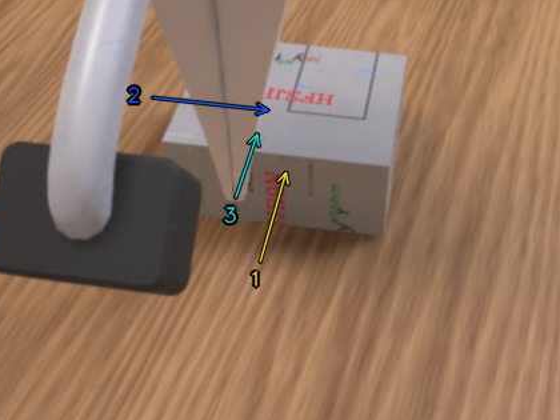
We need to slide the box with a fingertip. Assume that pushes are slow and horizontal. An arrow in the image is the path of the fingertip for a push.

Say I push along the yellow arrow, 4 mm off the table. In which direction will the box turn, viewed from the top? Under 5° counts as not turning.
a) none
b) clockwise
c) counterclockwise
a
